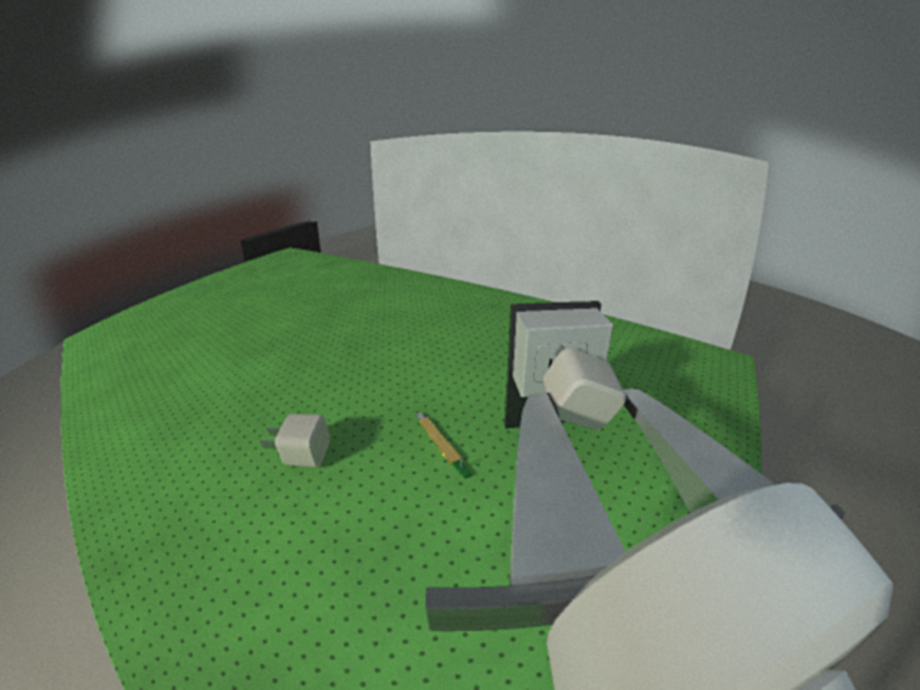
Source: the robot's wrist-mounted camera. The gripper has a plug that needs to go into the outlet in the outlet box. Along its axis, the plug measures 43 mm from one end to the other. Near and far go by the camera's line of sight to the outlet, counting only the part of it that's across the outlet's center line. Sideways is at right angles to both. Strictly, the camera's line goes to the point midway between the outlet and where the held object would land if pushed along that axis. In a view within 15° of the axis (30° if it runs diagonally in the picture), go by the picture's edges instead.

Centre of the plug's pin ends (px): (568, 352)
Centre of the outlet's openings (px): (561, 362)
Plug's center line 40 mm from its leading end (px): (589, 404)
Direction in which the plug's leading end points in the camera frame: [-0.01, -0.56, 0.83]
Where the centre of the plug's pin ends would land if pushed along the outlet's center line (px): (563, 345)
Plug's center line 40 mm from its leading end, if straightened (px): (598, 397)
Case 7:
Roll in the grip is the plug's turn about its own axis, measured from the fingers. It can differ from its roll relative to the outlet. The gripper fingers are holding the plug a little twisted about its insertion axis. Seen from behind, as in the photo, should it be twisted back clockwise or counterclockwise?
Counterclockwise
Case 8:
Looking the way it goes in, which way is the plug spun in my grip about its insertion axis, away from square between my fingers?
Clockwise
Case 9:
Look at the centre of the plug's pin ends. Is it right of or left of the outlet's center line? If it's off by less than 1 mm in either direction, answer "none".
Right
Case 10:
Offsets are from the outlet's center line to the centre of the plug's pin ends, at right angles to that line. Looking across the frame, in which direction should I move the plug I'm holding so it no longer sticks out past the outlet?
To the left.
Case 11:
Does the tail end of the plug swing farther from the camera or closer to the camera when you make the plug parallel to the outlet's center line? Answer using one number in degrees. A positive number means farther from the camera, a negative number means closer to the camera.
-2
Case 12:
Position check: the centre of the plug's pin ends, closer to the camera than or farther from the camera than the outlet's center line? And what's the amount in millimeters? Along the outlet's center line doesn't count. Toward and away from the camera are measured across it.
Closer, 9.2 mm
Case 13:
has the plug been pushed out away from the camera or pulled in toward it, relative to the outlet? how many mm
pulled in toward the camera, 9.2 mm
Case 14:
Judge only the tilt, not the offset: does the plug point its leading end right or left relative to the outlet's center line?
Right
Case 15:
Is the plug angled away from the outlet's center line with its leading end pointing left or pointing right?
Right
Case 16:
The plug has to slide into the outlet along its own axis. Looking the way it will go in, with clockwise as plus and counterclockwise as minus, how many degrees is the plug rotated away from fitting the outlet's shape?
+24°
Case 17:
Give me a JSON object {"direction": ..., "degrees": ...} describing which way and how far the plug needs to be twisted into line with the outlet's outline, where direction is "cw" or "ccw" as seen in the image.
{"direction": "ccw", "degrees": 24}
